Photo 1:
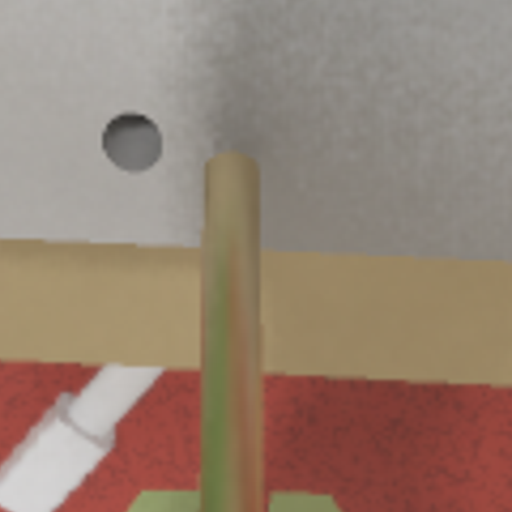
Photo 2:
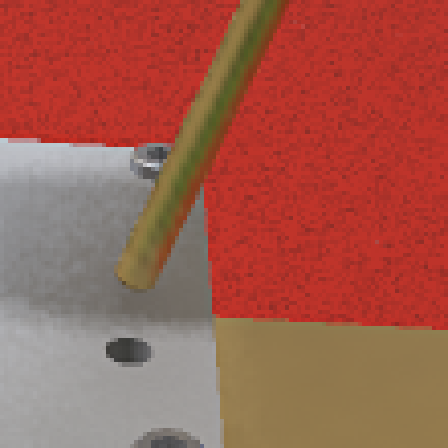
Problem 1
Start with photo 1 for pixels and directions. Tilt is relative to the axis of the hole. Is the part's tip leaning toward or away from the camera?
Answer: It's leaning toward the camera.
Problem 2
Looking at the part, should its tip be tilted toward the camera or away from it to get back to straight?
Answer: away
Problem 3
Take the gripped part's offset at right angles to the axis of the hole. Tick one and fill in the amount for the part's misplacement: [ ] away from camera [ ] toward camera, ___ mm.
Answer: Toward camera, 2 mm
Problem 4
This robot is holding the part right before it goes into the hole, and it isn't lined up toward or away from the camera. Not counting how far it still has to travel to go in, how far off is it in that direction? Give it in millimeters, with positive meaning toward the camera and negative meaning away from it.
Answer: +2 mm
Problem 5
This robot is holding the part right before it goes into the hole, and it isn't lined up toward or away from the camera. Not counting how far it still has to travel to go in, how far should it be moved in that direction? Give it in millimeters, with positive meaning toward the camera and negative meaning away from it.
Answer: -2 mm
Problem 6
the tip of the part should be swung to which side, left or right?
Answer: right
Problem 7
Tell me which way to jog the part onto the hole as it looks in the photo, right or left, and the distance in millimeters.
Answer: Left, 8 millimeters
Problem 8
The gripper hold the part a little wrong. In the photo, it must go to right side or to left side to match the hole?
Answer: Left side
